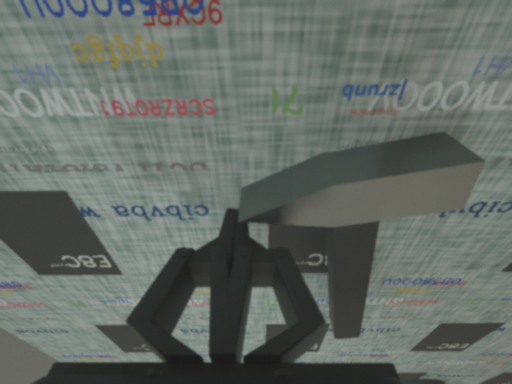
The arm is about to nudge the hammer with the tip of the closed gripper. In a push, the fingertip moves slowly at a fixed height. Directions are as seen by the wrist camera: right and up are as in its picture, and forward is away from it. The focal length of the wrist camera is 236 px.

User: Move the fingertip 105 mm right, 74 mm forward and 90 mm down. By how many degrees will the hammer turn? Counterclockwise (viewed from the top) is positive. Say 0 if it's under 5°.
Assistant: 17

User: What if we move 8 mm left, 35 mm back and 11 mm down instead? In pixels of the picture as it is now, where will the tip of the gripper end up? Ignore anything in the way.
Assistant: (210, 261)

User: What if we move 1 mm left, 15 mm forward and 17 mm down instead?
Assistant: (238, 246)
